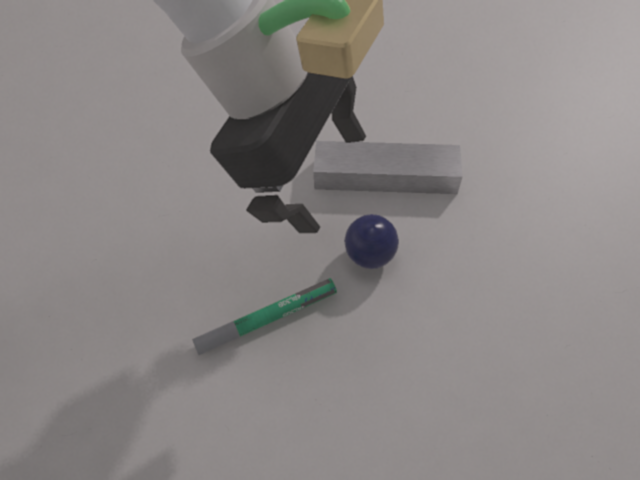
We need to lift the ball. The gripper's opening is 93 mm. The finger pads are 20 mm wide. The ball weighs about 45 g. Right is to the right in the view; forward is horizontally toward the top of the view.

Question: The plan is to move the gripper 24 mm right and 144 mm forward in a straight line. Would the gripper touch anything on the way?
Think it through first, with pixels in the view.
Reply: Path of the gripper's tip: (333, 182) to (357, 62)
Height above the table: 125 mm to 125 mm
Nothing is in the way.
Answer: No.
